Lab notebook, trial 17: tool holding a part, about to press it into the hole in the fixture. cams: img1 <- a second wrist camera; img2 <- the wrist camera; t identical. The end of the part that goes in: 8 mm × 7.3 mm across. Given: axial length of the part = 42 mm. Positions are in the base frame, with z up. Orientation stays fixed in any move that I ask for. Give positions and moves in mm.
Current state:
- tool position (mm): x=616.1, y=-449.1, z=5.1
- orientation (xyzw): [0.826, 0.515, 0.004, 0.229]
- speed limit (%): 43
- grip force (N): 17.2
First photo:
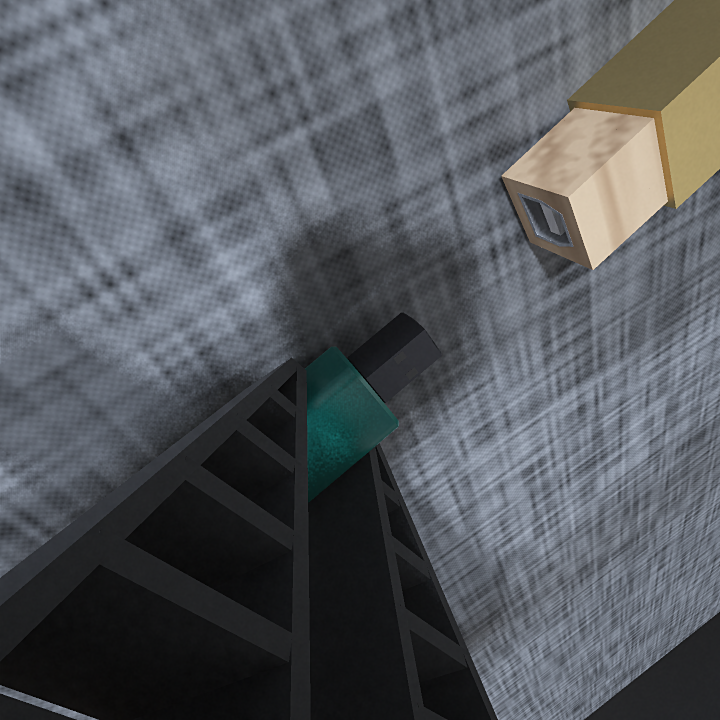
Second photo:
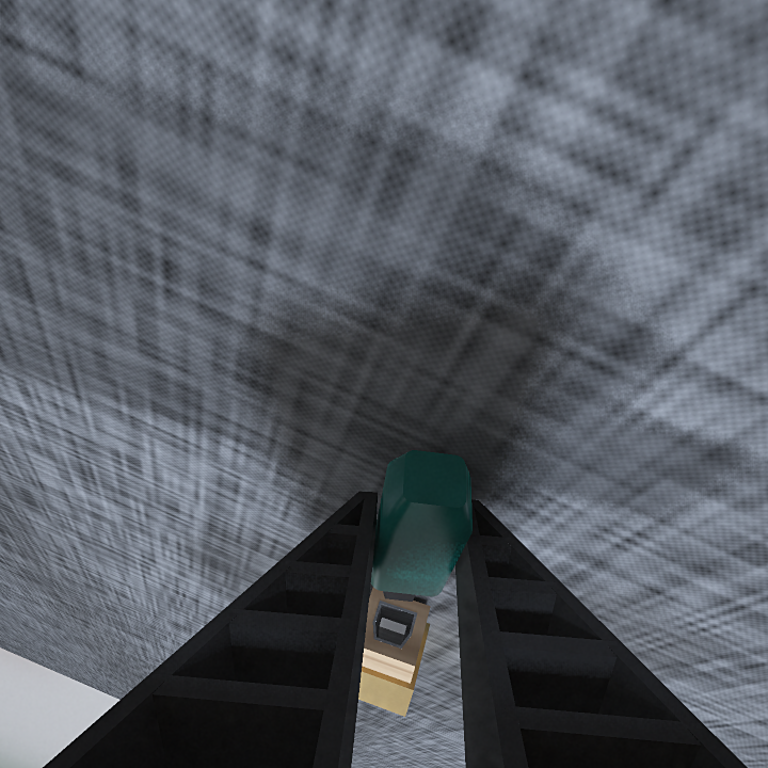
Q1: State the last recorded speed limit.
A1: 43%

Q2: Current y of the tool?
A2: -449.1 mm
